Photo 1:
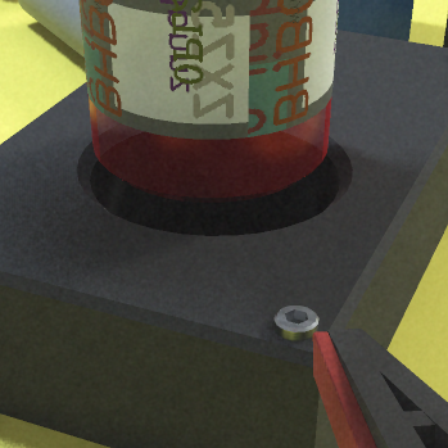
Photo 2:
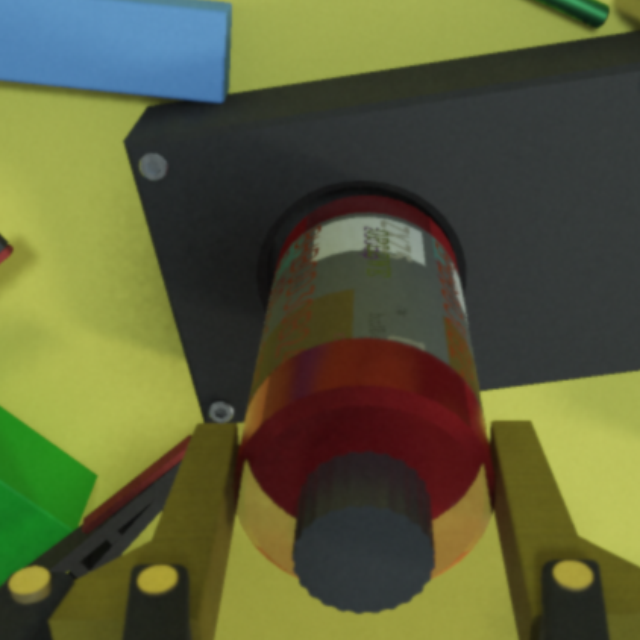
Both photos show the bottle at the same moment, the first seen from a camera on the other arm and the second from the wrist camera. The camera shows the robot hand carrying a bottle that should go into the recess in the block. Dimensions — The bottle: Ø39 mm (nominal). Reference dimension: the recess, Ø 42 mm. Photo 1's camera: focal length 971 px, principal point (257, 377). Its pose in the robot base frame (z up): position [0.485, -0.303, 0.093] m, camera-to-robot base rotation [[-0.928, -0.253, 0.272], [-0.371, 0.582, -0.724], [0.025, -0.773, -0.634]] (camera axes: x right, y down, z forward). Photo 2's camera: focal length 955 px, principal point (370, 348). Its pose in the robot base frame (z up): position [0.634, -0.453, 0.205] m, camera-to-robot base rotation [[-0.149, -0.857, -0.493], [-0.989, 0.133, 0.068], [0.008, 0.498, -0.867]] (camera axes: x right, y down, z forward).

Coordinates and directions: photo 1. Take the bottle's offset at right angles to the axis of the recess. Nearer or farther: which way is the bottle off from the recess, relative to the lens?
Farther

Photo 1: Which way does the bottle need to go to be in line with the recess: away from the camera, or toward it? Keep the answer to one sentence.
It needs to go toward the camera.

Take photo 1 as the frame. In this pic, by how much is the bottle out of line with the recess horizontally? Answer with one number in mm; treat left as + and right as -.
+0.7 mm

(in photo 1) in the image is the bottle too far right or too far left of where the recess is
too far left

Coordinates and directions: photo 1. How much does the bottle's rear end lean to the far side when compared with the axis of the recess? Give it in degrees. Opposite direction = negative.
0

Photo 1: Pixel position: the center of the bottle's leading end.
(211, 150)

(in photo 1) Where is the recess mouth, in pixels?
(215, 164)

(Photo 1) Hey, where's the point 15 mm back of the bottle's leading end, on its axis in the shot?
(210, 63)

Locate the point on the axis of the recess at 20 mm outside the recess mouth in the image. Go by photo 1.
(215, 46)

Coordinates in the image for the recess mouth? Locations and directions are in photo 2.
(361, 280)

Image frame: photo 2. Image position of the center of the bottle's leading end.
(367, 277)

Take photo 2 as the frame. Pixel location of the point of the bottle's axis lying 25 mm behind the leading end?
(366, 333)

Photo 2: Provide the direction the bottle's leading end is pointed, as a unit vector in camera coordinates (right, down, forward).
[0.00, -0.50, 0.87]

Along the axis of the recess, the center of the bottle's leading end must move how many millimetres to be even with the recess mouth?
1.7 mm

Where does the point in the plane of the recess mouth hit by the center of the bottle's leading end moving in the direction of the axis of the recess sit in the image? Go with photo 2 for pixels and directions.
(367, 274)

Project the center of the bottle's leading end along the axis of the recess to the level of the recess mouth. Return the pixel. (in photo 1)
(211, 159)

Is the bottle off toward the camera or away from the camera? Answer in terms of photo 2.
toward the camera

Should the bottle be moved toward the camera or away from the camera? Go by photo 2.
away from the camera
